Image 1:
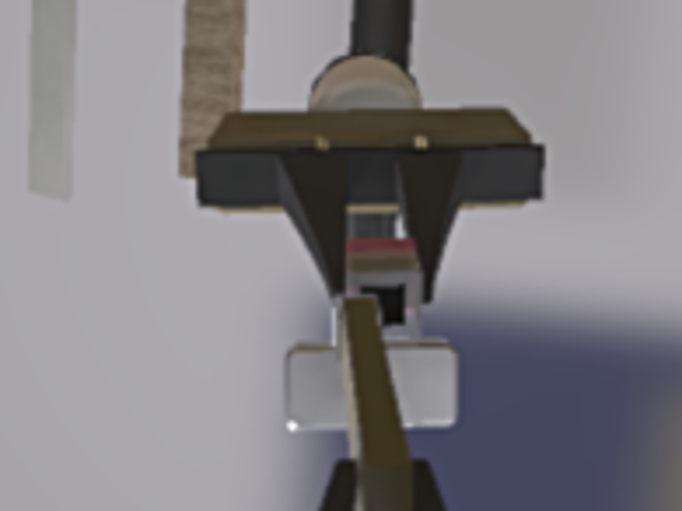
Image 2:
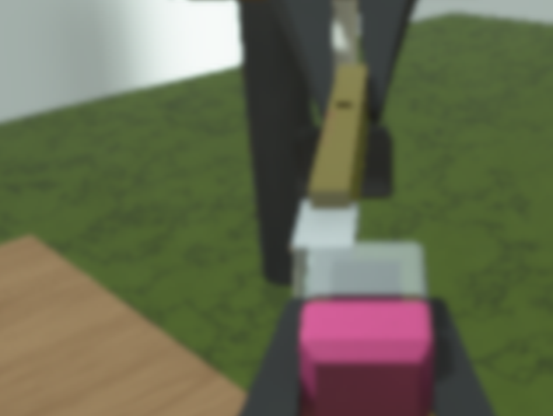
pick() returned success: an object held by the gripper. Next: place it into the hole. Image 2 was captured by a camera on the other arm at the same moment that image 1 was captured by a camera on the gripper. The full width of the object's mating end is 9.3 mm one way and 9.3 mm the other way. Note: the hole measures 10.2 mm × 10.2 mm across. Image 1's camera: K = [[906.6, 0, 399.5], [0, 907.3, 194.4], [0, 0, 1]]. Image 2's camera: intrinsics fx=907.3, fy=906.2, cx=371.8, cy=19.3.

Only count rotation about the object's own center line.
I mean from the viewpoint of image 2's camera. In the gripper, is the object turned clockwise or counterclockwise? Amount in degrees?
0°

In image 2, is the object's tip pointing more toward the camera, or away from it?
Toward

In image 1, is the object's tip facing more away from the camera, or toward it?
Away
